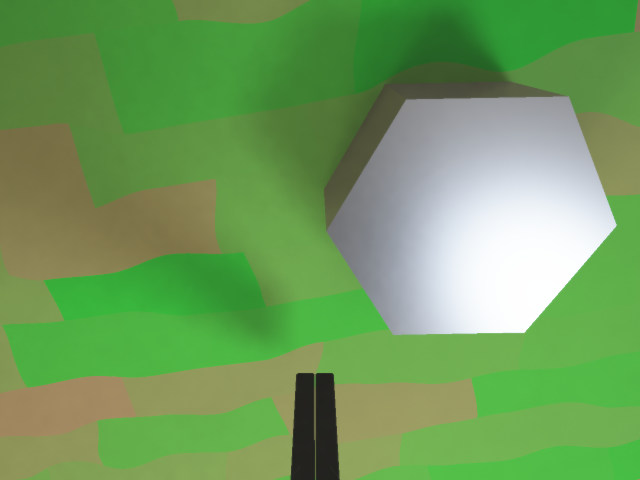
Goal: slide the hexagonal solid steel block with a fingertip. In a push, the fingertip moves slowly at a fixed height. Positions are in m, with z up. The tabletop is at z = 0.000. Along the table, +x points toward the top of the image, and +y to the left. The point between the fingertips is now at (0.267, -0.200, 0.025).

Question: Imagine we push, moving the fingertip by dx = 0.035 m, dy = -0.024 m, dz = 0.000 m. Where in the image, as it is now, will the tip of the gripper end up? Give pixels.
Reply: (403, 296)

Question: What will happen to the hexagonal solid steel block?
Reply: It slides along with almost no turn.

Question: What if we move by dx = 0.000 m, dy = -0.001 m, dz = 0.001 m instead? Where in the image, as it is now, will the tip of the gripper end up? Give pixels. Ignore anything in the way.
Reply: (319, 401)

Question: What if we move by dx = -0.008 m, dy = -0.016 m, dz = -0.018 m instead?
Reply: (362, 381)

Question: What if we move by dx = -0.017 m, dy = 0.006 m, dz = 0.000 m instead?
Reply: (294, 441)
